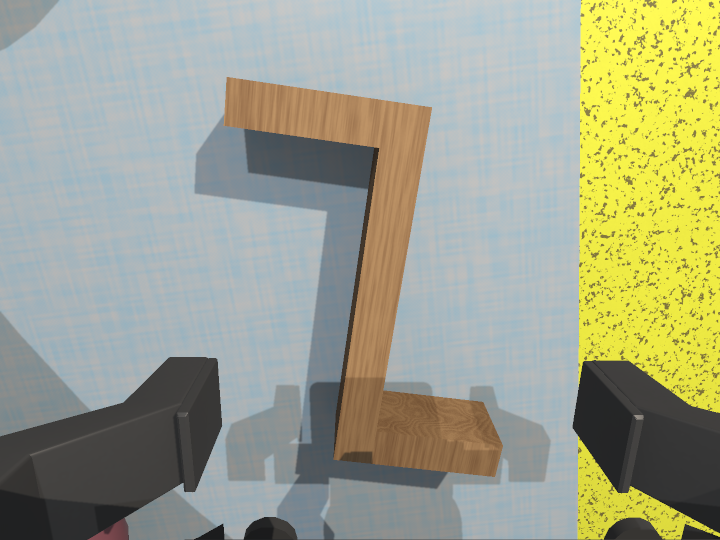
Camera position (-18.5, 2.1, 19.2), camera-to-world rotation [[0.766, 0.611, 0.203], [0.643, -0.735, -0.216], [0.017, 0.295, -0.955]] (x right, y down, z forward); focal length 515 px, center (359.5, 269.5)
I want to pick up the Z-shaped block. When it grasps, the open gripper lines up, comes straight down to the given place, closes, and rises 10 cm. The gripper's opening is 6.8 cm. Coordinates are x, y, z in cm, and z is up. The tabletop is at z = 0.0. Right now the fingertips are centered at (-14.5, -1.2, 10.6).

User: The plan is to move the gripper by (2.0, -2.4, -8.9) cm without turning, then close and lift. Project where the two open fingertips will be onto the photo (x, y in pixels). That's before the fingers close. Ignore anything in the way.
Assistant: (284, 343) and (466, 344)

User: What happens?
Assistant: It's held firmly, and lifts cleanly.
